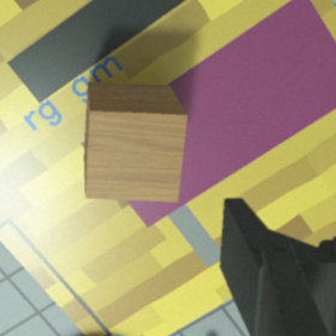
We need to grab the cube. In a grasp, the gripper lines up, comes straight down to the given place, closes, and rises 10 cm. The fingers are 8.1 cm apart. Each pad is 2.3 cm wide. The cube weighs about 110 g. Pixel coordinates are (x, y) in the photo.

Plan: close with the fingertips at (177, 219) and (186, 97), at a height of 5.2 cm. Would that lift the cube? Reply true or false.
true
